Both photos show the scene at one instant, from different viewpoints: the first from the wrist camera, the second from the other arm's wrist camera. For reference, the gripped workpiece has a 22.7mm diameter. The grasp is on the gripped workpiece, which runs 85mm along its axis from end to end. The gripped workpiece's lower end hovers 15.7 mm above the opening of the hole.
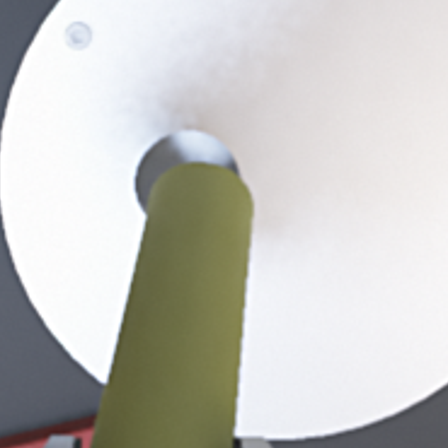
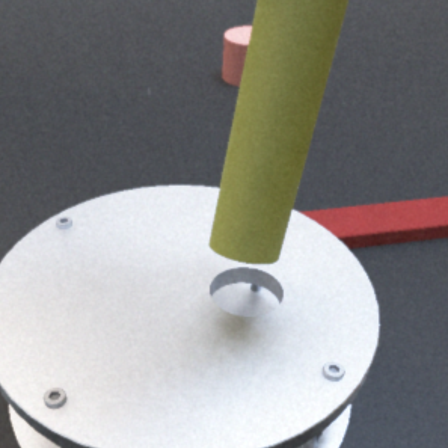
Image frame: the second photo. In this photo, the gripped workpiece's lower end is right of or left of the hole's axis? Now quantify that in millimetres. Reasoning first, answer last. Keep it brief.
Tip at [243, 250], hole at [246, 290]
Gap along the axis ≈ 15.7 mm
Pushed straight in, it lands at [239, 287]
Its miss has a component of 6.8 px left
Scale that way ≈ 3.0 px/mm
Offset = 6.8 / 3.0 = 2.3 mm
Answer: Left, 2.3 mm

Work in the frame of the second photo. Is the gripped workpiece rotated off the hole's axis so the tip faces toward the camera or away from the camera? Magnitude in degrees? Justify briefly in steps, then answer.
If it were straight, the gripped workpiece would be seen about 53° from end-on
It's seen about 71° from end-on
Its rear end leans 71 - 53 = 18° away from the camera, so its tip points toward the camera
Answer: Toward, 18°

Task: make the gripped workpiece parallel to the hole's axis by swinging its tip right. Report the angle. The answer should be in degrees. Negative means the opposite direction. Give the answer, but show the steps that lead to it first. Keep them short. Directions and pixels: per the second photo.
Tip at [243, 250]
50 mm back along its center line: [283, 79]
If it were straight, that would be at [260, 90]
The difference has a component of 22.8 px right
At about 3.87 px/mm, that's 22.8 / 3.87 = 5.9 mm
Its rear end leans asin(5.9 / 50) = 7° that way, so its tip points left
Answer: 7
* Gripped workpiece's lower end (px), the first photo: [201, 206]
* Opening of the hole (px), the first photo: [187, 184]
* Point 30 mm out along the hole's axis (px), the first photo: [195, 219]
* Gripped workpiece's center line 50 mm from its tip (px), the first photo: [176, 359]
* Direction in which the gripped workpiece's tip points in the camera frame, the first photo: [0.12, -0.53, 0.84]
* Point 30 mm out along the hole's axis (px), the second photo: [255, 214]
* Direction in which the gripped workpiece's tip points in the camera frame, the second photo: [-0.16, 0.87, 0.46]
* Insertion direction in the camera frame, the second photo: [0.00, 0.70, 0.71]
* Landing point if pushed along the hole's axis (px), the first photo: [196, 189]
